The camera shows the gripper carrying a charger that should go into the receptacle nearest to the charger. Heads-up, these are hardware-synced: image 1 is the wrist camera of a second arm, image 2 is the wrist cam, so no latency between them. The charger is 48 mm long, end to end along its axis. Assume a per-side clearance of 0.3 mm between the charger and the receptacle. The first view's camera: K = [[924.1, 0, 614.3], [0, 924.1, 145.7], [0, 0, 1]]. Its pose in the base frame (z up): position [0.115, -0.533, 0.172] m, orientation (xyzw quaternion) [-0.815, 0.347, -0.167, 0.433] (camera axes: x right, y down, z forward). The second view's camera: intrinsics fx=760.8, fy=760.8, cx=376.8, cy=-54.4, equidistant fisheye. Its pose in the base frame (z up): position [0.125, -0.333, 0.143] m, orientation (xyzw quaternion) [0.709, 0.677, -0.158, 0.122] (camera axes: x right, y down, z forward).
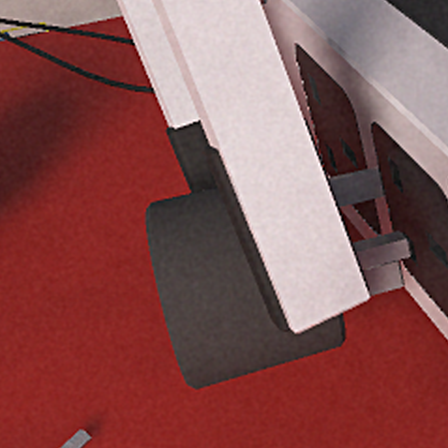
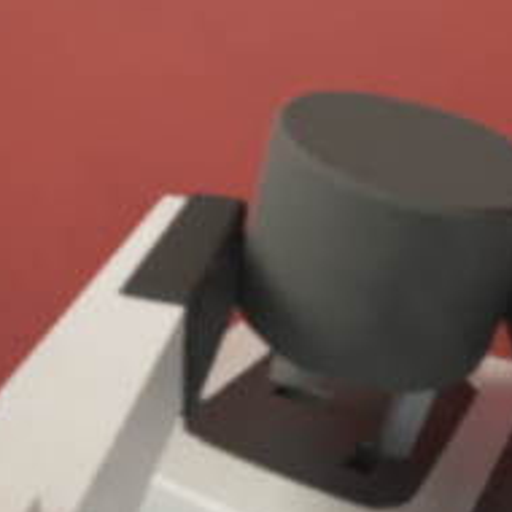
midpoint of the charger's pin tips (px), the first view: (399, 235)
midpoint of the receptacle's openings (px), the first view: (421, 233)
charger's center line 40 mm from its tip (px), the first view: (208, 285)
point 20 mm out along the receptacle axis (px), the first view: (338, 270)
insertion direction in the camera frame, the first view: [0.80, -0.36, 0.48]
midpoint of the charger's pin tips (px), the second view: (338, 389)
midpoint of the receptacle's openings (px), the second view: (340, 407)
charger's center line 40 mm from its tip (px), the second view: (401, 188)
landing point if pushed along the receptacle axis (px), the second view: (335, 413)
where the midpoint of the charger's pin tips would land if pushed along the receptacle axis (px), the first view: (420, 226)
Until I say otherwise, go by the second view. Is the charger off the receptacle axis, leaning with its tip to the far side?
yes
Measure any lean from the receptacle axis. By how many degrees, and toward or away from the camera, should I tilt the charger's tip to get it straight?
7 degrees, toward the camera.
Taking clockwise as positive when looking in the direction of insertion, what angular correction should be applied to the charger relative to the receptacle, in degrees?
23°
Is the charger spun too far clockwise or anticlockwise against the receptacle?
anticlockwise
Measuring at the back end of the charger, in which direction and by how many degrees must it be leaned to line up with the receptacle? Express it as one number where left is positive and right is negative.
+9°
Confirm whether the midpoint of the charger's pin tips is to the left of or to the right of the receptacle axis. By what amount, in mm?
left, 0.6 mm
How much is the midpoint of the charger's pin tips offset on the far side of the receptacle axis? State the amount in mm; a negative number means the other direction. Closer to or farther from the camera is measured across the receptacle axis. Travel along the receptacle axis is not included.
-1.8
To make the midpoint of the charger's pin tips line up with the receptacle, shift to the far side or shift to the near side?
far side
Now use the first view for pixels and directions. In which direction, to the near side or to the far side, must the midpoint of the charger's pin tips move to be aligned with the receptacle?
far side
